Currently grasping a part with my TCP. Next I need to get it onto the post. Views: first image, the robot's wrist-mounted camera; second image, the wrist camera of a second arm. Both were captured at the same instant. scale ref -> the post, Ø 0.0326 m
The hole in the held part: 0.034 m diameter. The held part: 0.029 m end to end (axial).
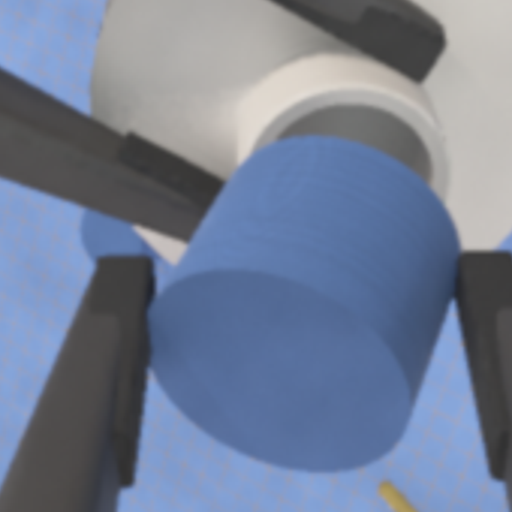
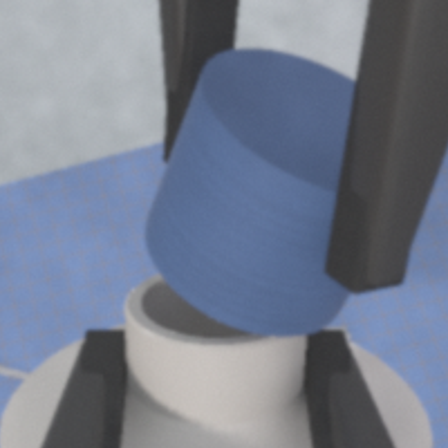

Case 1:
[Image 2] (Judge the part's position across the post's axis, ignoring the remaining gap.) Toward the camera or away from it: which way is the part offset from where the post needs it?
Away
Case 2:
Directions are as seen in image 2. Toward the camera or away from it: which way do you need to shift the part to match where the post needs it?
Toward
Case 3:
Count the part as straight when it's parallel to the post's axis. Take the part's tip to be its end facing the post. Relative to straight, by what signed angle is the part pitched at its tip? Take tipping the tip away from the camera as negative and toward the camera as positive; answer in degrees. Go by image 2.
-14°
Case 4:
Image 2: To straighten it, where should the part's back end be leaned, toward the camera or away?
It should be leaned away from the camera.
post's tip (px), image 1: [346, 184]
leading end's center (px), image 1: [340, 239]
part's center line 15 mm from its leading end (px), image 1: [308, 306]
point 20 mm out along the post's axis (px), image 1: [359, 253]
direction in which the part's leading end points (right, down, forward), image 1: [0.31, -0.64, 0.70]
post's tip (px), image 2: [216, 301]
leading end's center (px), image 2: [246, 258]
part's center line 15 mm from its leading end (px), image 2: [280, 191]
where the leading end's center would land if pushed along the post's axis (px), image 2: [245, 298]
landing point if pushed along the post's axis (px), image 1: [336, 213]
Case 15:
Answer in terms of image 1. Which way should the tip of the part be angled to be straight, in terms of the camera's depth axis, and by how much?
Away from the camera, 6°
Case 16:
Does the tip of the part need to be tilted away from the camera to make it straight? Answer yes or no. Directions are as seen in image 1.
yes
